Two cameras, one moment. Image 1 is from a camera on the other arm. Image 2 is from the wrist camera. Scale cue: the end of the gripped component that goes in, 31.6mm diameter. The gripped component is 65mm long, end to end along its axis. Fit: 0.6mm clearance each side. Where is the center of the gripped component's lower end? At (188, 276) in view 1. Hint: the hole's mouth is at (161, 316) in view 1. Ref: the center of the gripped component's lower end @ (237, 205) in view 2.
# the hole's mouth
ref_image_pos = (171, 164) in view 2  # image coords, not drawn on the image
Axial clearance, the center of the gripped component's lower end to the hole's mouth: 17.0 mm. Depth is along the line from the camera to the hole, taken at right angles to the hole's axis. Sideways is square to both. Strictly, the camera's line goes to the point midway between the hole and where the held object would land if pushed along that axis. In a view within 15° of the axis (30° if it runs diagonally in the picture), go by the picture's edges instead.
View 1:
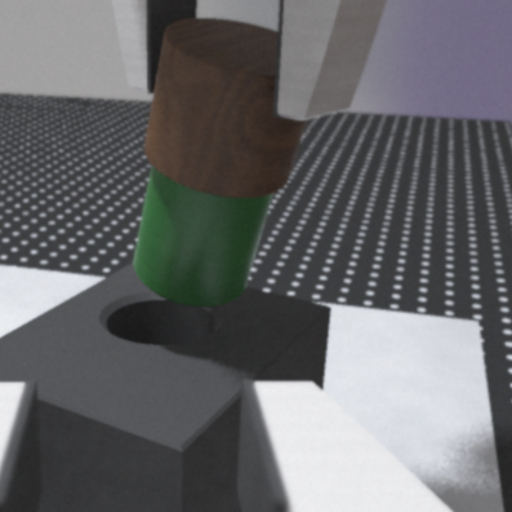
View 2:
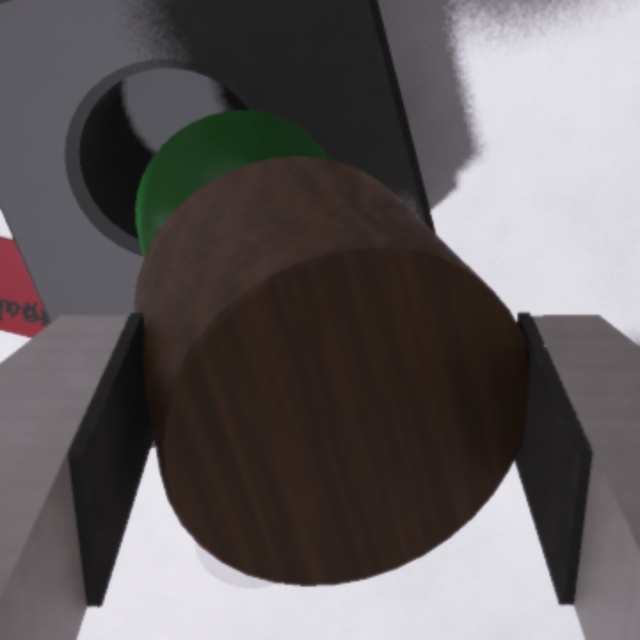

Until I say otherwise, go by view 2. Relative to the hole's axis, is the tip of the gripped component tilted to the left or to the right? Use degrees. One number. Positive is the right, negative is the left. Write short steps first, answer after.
Tip at (237, 205)
50 mm back along its center line: (317, 357)
If it were straight, that would be at (193, 365)
The difference has a component of 112.0 px to the right
At about 9.24 px/mm, that's 112.0 / 9.24 = 12.1 mm
Its rear end leans asin(12.1 / 50) = 14° that way, so its tip points to the left
Answer: -14
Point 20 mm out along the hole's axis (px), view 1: (160, 253)
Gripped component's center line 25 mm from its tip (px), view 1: (208, 197)
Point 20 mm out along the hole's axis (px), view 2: (150, 204)
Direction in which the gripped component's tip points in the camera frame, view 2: [-0.27, -0.35, 0.90]
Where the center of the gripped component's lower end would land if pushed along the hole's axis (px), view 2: (246, 172)
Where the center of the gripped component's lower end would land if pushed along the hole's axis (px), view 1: (188, 332)
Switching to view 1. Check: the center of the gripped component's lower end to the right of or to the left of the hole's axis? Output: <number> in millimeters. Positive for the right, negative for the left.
+7.9
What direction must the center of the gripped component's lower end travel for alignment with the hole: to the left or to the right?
Left
